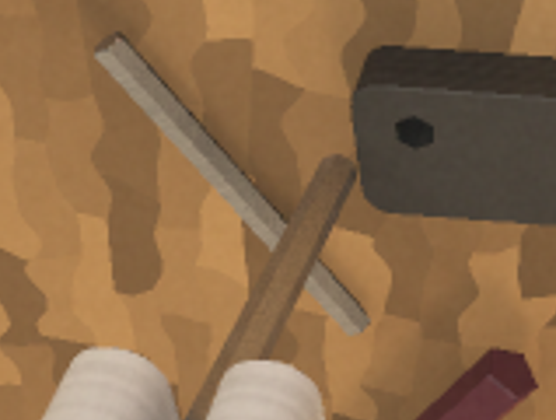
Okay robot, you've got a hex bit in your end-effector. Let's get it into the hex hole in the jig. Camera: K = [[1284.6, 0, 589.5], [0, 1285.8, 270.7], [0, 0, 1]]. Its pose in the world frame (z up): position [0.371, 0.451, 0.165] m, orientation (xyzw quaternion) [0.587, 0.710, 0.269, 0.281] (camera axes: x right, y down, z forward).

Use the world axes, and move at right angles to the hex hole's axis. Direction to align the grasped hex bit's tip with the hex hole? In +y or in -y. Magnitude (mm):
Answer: 10.0 mm +y

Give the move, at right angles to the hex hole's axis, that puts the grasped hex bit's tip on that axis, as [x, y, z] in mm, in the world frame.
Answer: [-2.3, 10.0, 0.0]

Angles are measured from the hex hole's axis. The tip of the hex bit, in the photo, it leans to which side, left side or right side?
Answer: right

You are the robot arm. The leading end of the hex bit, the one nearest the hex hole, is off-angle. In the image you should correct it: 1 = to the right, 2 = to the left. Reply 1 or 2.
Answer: 2

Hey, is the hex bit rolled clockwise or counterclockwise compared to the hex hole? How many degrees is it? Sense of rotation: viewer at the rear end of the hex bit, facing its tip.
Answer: Can't tell exactly from this view: probably between 16° clockwise and 13° counterclockwise. I'd look again from closer, or from another side.

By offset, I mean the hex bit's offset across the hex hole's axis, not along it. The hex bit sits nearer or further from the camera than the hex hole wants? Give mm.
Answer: Further, 4.1 mm.

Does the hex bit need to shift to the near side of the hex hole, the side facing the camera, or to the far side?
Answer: near

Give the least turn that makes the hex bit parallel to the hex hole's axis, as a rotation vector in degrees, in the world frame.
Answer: [-5, 3, 0]

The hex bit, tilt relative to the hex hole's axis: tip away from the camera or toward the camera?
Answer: away

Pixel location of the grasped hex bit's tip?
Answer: (340, 167)

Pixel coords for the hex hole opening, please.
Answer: (414, 132)

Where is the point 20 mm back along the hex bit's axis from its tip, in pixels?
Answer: (297, 251)

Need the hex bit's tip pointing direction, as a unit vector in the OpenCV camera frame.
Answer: [0.16, -0.66, 0.73]

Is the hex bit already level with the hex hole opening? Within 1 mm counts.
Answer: no

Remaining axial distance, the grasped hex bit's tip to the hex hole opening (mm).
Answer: 8.2 mm

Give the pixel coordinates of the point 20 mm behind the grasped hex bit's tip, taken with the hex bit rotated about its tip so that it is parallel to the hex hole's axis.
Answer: (309, 258)

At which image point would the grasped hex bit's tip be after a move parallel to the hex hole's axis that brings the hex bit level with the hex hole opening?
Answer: (351, 133)
